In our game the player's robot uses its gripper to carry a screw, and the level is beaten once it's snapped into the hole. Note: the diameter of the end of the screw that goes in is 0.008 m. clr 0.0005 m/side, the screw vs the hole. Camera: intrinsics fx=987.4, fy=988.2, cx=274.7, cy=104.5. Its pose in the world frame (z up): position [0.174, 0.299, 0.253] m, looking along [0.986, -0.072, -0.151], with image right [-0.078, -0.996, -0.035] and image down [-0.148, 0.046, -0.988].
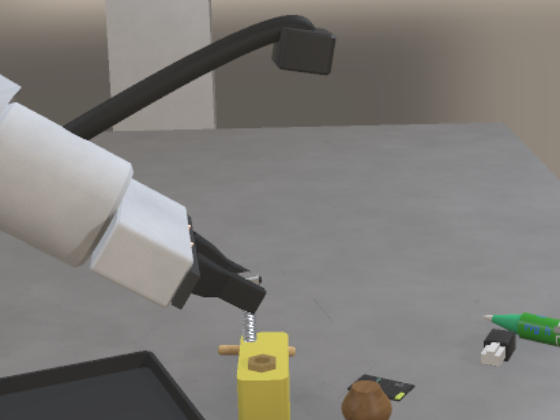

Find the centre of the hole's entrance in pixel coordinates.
[261, 360]
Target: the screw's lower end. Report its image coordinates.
[250, 340]
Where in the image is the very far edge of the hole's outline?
[261, 357]
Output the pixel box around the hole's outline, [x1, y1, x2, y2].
[253, 357, 269, 363]
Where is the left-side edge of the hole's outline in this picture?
[253, 360]
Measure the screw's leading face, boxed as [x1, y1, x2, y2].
[243, 337, 256, 342]
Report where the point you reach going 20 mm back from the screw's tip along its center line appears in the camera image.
[248, 305]
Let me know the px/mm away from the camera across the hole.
0.7
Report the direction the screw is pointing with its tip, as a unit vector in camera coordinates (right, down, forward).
[0.04, 0.99, 0.13]
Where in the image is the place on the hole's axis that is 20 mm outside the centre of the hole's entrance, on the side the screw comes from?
[260, 325]
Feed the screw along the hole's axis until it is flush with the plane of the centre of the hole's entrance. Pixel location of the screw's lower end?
[250, 355]
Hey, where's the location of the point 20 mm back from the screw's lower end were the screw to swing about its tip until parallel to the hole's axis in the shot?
[248, 305]
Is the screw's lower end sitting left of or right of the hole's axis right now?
left
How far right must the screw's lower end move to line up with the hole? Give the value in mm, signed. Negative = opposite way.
6.2
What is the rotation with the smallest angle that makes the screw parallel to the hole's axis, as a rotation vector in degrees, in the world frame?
[0, -1, 0]
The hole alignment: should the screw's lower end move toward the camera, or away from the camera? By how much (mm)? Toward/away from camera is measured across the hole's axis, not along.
toward, 6.7 mm
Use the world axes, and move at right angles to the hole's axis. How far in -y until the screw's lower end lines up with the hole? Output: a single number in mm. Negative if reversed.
5.9
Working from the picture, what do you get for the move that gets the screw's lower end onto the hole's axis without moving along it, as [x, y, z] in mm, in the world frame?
[-7.0, -5.9, 0.0]
